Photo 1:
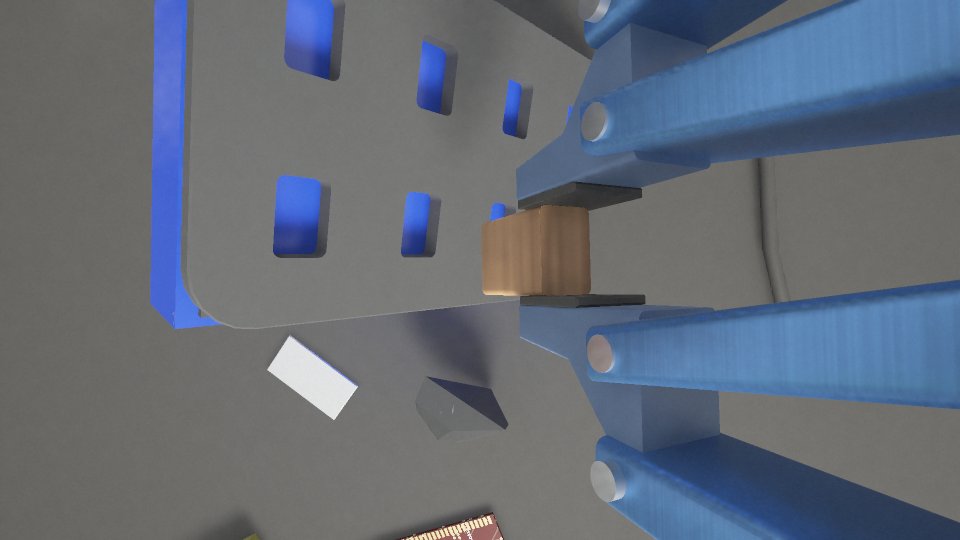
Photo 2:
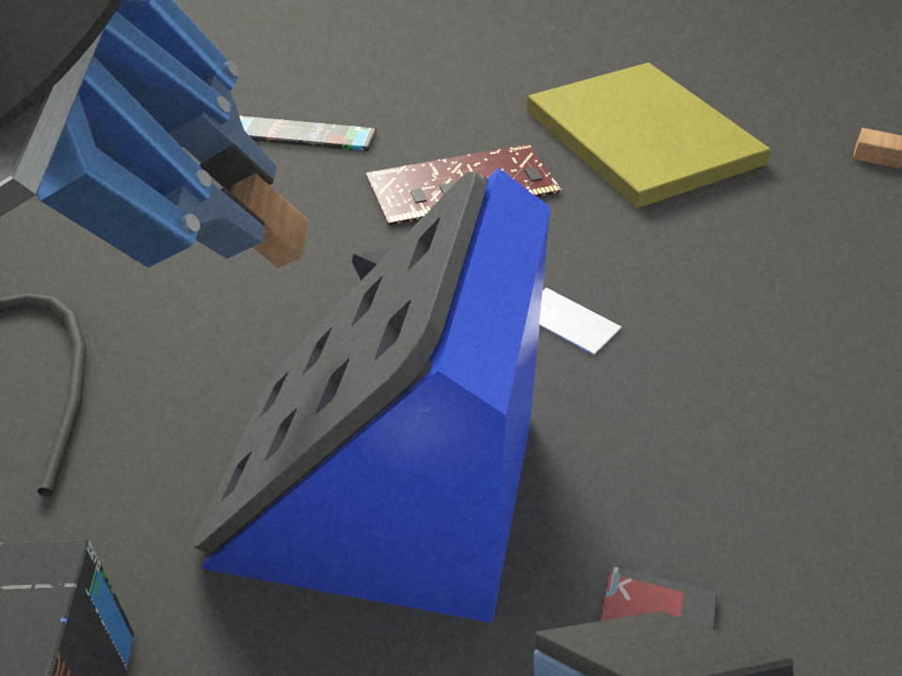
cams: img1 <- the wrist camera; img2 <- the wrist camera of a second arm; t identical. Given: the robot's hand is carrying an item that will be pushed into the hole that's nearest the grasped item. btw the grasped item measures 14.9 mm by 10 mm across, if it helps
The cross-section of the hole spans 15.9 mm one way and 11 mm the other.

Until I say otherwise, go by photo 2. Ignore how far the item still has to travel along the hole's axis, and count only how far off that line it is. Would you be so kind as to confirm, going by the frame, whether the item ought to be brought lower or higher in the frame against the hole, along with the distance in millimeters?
Lower, 1.9 mm

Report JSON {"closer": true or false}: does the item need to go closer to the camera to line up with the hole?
{"closer": true}

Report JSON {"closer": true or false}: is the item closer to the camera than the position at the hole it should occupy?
{"closer": false}

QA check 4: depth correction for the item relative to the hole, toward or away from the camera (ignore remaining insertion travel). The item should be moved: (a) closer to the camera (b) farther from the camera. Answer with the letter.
a

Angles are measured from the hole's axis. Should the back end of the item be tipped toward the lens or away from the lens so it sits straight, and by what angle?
Away from the lens, 25°

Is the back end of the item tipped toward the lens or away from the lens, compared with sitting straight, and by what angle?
Toward the lens, 25°

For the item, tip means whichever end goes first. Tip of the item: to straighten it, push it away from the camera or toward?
Toward

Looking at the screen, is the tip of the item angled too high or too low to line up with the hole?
Too low
